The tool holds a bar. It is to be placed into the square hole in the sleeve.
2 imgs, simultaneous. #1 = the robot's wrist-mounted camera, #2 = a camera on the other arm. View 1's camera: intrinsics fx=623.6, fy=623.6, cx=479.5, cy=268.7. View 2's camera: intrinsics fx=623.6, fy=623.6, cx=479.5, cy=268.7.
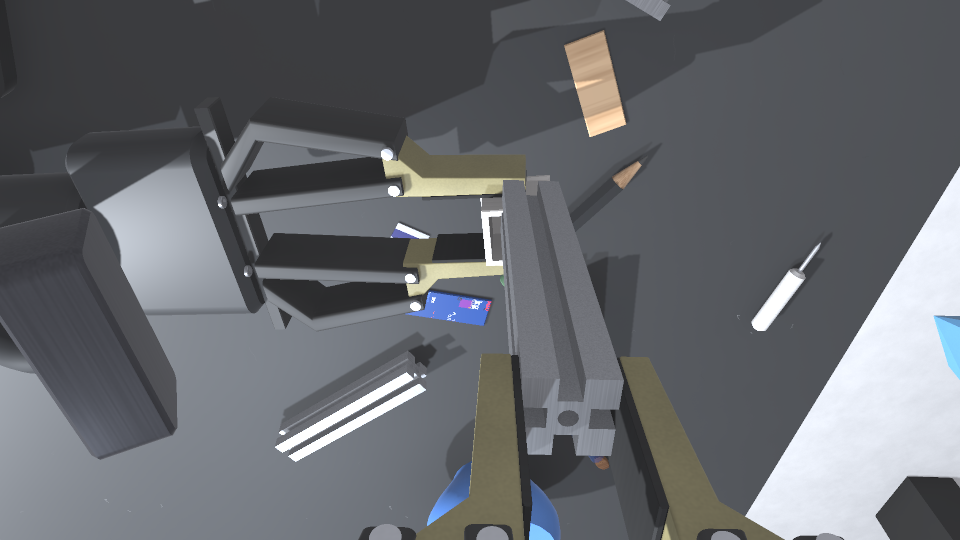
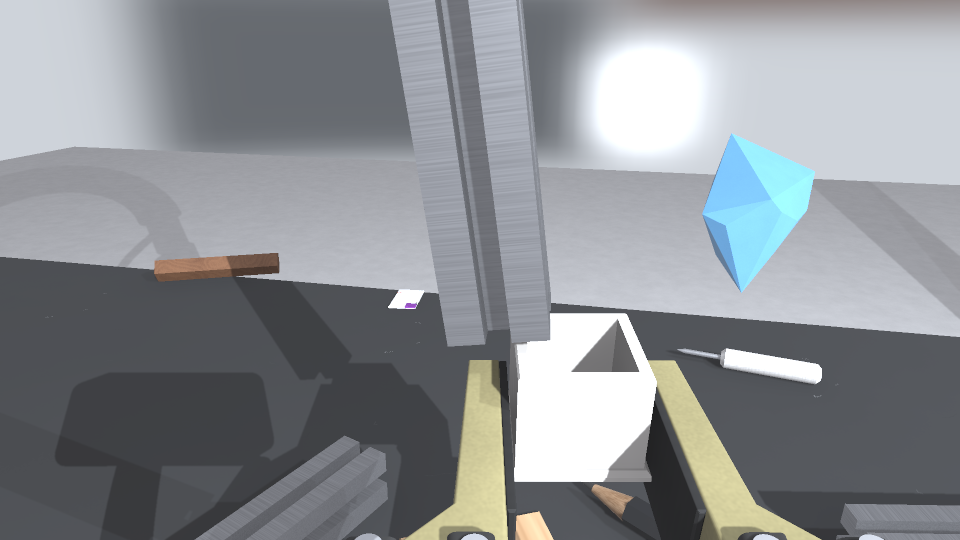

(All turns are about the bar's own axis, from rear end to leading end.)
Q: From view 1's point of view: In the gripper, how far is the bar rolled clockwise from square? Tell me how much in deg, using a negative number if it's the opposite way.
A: 0
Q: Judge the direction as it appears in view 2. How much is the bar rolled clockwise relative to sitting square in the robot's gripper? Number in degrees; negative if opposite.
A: 0
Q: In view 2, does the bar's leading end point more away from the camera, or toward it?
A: away
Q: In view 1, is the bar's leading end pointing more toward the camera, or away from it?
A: away
